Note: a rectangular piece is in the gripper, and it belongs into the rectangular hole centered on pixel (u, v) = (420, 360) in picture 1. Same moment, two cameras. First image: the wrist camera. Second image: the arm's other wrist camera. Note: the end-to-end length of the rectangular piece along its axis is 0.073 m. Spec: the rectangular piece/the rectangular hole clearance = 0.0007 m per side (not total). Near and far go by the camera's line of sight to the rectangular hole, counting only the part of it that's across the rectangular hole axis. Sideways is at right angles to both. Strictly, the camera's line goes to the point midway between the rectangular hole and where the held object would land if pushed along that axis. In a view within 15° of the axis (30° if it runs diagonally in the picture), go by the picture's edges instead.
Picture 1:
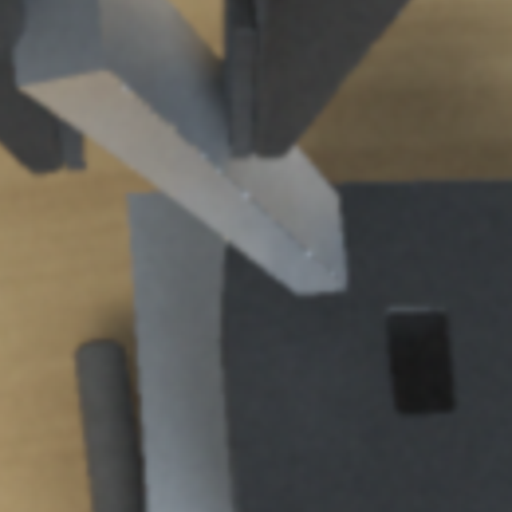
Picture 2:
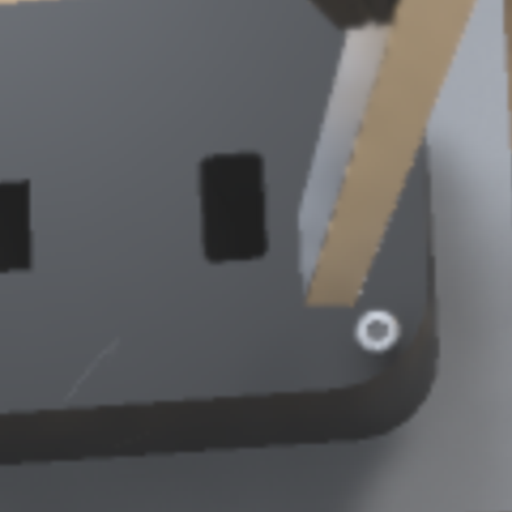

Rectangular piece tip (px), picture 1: [317, 244]
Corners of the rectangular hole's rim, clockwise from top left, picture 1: [385, 310], [445, 308], [455, 410], [394, 412]
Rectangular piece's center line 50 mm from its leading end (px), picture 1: [173, 106]
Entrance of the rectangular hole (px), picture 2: [233, 207]
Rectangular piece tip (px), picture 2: [327, 258]
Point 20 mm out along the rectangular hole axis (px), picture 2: [193, 127]
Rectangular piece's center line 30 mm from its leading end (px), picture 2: [384, 85]
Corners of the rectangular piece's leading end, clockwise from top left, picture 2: [298, 210], [350, 212], [355, 306], [303, 304]
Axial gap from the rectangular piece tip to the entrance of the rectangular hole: 10.2 mm
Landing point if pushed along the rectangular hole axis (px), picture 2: [339, 291]
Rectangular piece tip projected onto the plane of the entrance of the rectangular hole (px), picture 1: [310, 275]

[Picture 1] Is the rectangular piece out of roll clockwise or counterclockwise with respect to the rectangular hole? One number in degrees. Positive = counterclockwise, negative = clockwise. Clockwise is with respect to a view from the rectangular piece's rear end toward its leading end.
0

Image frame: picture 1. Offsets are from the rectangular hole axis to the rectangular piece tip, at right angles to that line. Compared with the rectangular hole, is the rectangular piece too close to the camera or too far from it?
Too far

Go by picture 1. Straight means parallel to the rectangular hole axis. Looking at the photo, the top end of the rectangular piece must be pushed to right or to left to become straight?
right

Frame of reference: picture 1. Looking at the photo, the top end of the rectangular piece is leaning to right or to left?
left

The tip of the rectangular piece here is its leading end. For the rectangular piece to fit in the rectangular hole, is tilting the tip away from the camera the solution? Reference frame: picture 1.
No

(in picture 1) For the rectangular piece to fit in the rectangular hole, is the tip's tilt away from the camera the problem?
Yes

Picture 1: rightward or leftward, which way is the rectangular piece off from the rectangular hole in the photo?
leftward

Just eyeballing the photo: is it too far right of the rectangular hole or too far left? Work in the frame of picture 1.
It's too far left.
